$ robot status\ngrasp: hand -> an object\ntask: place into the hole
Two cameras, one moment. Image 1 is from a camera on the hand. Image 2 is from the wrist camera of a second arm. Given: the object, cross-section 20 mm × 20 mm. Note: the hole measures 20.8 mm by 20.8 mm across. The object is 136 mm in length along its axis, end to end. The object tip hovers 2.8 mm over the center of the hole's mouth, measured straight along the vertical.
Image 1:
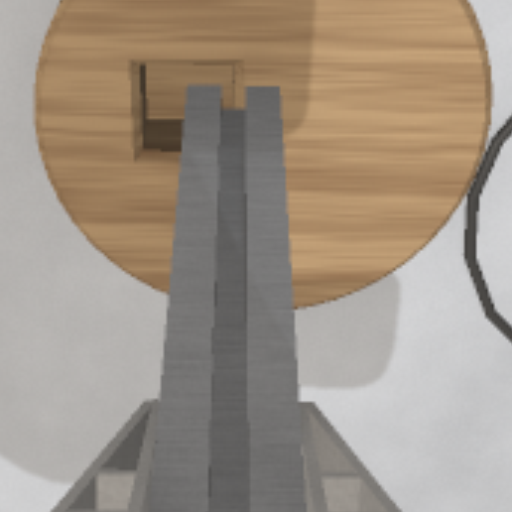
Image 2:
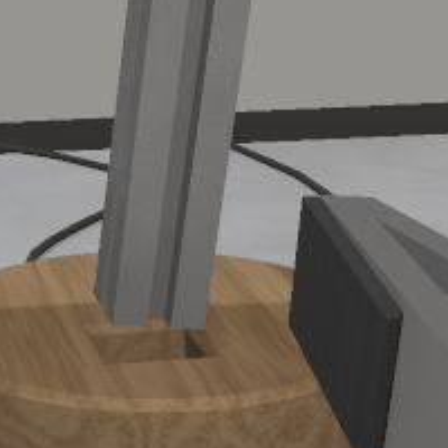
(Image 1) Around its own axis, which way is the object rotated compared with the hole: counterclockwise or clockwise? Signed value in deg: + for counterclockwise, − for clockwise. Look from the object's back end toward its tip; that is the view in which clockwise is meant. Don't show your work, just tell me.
0
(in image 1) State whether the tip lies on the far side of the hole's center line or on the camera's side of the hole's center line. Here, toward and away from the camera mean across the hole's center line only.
far side
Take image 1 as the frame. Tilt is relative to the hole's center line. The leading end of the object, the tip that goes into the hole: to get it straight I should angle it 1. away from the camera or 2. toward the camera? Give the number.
1
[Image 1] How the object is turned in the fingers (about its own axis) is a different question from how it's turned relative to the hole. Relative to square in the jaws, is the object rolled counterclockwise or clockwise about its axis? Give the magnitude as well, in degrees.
0 degrees
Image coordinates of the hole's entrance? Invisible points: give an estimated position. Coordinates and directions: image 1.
(187, 112)
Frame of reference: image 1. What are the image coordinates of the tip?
(233, 125)
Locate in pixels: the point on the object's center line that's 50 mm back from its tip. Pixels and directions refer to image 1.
(231, 266)
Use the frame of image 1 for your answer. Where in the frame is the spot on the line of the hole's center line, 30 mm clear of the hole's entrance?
(183, 172)
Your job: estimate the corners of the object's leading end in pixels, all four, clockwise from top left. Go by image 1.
(187, 84), (280, 86), (276, 164), (188, 163)
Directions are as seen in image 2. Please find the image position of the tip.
(147, 311)
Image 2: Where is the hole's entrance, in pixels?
(149, 339)
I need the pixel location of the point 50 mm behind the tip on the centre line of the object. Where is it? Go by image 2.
(176, 85)
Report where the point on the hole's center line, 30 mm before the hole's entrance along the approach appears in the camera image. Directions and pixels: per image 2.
(149, 203)
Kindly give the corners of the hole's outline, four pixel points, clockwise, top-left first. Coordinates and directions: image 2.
(92, 327), (184, 320), (211, 353), (112, 360)
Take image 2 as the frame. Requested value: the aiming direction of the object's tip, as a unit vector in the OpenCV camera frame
[-0.08, 0.96, 0.28]
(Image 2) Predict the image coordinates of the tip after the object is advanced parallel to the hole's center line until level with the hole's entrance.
(147, 323)
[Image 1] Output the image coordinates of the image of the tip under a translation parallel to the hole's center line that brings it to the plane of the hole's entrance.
(232, 120)
